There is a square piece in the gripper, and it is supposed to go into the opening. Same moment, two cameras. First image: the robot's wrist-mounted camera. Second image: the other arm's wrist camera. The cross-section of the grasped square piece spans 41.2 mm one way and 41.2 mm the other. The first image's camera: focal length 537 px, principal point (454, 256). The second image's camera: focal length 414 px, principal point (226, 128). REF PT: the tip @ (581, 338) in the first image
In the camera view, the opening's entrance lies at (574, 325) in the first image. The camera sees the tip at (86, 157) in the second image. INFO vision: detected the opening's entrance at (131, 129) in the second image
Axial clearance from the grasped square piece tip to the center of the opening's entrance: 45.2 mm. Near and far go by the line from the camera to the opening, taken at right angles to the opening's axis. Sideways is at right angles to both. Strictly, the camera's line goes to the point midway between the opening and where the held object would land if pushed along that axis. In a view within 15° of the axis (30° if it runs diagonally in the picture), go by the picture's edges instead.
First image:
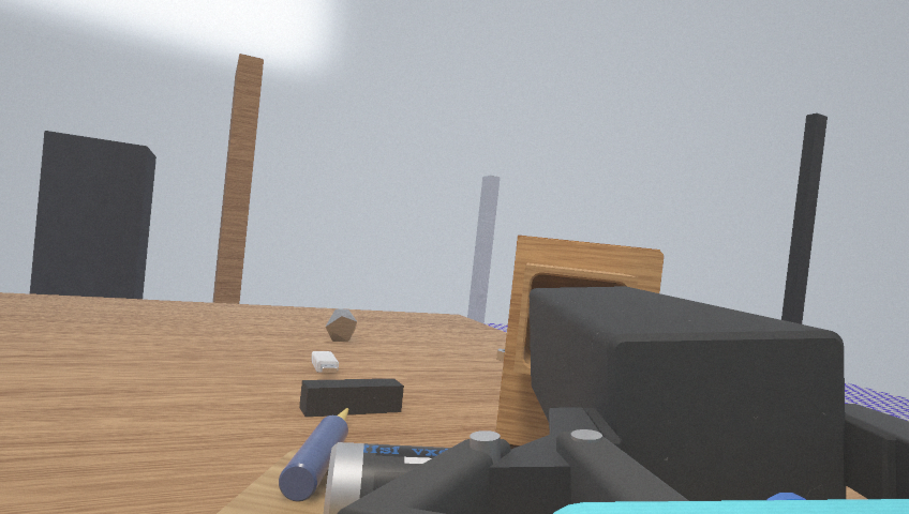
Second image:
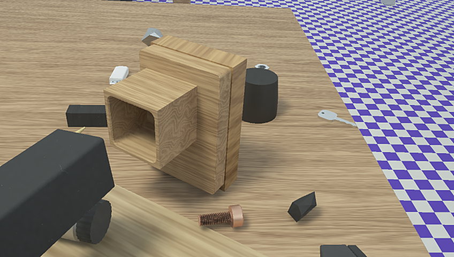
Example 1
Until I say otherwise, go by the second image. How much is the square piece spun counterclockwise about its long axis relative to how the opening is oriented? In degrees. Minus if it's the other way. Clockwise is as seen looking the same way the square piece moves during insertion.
7
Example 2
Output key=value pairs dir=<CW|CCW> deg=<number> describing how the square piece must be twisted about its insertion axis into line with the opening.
dir=CW deg=7
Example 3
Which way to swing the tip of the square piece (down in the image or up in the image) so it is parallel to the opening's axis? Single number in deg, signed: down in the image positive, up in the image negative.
5
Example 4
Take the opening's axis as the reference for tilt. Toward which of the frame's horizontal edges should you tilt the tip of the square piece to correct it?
Toward the bottom edge
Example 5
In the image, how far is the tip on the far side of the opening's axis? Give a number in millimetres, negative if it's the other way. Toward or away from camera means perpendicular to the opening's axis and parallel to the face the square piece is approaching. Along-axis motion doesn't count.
-0.5
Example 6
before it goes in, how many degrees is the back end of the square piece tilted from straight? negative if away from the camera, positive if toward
+6°
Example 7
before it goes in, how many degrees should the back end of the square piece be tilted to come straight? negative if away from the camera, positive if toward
-6°
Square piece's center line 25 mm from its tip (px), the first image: (596, 349)
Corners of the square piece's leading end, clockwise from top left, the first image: (531, 291), (629, 289), (630, 385), (533, 387)
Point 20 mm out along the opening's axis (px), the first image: (577, 331)
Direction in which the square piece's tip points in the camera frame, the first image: [0.02, -0.01, 1.00]
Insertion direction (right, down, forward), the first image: [0.16, 0.00, 0.99]
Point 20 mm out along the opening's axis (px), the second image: (113, 141)
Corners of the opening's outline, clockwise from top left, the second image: (107, 95), (153, 113), (155, 163), (113, 143)
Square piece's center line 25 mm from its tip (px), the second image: (61, 177)
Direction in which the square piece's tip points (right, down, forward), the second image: [0.40, -0.47, 0.78]
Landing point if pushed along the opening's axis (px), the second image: (131, 129)
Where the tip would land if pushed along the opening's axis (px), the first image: (574, 324)
